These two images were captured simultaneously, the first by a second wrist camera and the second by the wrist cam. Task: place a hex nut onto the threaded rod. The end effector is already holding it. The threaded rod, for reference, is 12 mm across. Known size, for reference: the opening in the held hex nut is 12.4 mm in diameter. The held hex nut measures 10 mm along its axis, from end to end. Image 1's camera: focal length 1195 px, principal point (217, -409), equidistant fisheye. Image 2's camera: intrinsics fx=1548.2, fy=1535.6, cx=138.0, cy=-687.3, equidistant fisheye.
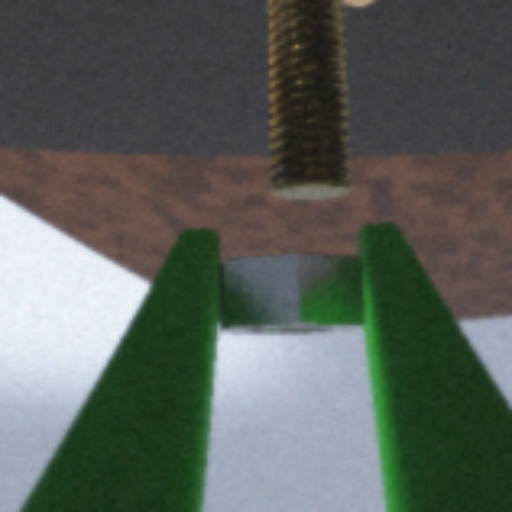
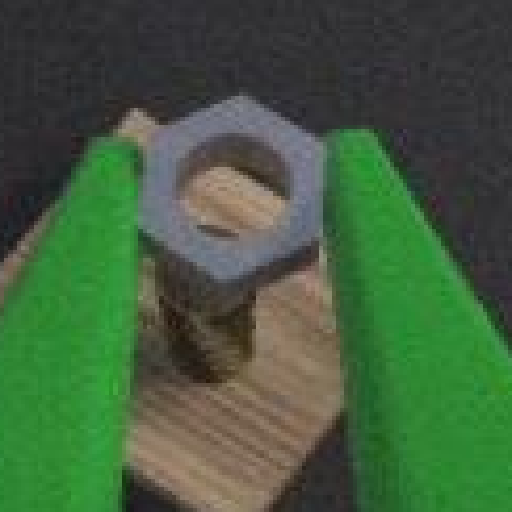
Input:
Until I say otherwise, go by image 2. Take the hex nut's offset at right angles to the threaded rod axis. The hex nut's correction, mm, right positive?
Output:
-3.3 mm

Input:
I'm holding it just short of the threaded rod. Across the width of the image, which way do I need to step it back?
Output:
To the left.

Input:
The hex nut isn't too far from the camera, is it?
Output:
Yes, it is.

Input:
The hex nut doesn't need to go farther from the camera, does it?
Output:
No, it doesn't.
